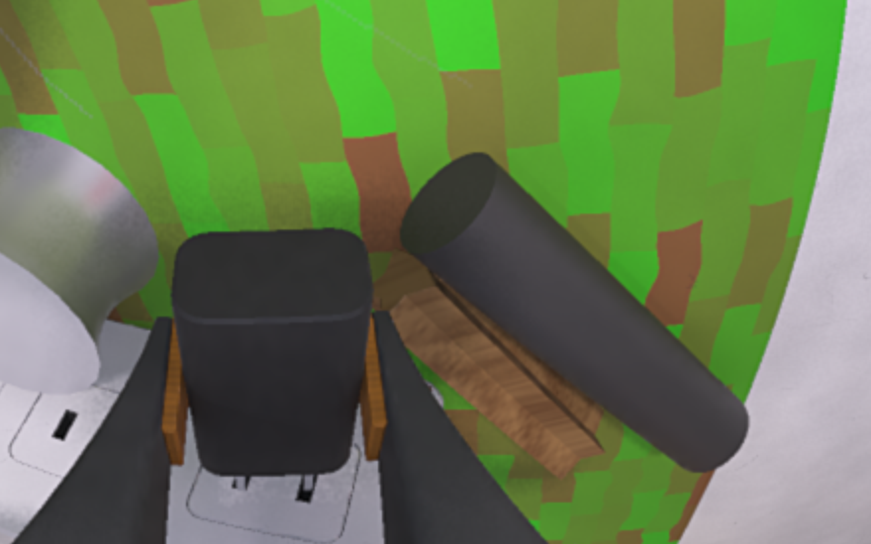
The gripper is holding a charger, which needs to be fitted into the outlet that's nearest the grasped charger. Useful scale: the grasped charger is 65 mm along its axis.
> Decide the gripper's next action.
Turn the charger 15° clockwise, as seen from its rear end. Then push it straight in.
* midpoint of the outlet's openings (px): (275, 479)
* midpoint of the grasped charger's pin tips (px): (274, 477)
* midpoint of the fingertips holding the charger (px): (272, 334)
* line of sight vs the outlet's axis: 25°
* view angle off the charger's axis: 25°
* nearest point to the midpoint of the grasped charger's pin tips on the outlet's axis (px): (275, 476)
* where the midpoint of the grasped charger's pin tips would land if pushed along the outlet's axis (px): (274, 481)
